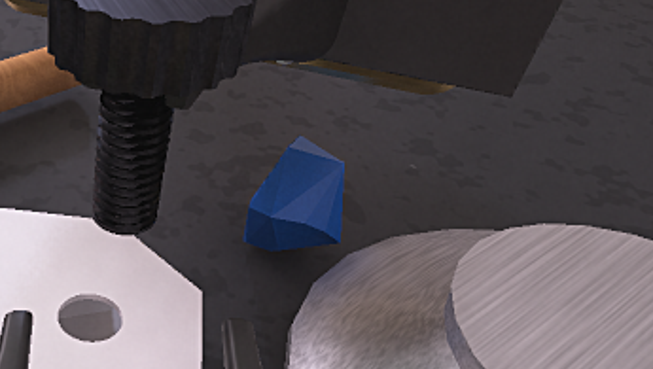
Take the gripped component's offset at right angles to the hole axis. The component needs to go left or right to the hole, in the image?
Left

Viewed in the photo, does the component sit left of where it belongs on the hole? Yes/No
No

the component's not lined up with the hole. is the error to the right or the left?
to the right

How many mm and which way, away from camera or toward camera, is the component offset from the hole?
2 mm away from the camera.

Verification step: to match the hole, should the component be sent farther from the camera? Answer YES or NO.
NO
